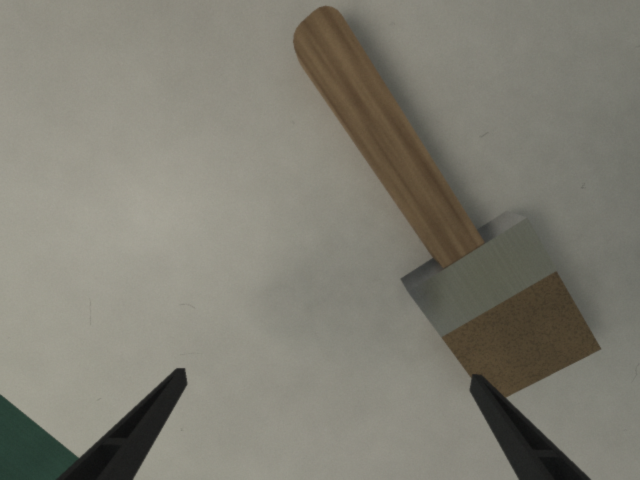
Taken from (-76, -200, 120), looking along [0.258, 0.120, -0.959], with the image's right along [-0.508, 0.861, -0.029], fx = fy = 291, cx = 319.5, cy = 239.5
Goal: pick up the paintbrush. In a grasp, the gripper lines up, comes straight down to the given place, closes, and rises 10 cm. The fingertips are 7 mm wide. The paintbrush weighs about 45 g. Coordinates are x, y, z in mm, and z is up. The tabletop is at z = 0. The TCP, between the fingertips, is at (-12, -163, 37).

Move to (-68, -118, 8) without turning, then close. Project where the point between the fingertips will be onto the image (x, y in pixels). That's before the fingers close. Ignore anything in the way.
(491, 277)

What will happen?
It's held firmly, and lifts cleanly.

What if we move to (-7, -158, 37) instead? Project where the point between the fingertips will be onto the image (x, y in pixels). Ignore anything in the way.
(331, 395)
